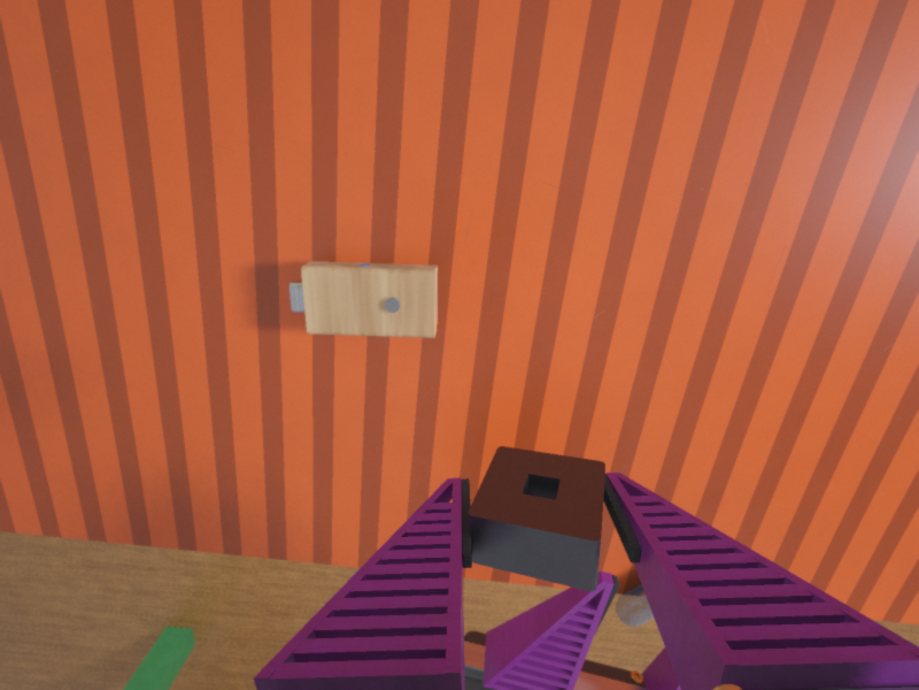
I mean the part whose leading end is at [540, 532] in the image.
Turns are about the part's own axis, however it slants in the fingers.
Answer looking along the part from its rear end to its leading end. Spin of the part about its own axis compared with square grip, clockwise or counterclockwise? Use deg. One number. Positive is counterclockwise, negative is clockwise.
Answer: -19
